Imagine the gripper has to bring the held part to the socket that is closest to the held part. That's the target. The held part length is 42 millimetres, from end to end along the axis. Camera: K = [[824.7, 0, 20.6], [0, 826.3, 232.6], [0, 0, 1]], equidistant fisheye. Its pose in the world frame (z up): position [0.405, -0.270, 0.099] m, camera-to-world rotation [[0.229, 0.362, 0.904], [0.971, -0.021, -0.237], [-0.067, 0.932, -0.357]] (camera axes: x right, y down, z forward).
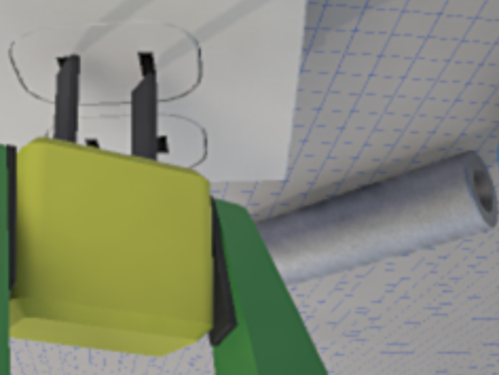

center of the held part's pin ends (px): (106, 72)
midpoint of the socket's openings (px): (107, 66)
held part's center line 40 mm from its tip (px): (99, 325)
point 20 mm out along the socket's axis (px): (104, 182)
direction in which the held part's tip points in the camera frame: [0.06, -0.93, 0.36]
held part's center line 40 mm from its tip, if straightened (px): (98, 325)
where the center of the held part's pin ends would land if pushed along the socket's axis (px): (106, 63)

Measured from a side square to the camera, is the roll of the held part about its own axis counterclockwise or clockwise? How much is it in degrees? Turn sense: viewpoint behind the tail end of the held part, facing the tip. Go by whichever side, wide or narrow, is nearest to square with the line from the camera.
clockwise, 23°

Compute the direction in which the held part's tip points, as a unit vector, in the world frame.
[0.00, 0.00, -1.00]

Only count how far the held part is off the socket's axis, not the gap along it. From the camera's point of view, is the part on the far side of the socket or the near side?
The near side

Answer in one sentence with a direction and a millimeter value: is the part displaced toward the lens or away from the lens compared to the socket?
It is displaced 1.0 mm toward the lens.

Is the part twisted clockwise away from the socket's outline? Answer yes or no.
Yes

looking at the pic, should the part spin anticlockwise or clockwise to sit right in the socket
anticlockwise

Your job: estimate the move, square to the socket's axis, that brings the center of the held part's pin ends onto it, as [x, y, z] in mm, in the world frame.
[1.0, -0.1, 0.0]

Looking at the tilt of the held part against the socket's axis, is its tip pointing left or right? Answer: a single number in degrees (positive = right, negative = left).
0

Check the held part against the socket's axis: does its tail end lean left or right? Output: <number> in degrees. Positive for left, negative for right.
0
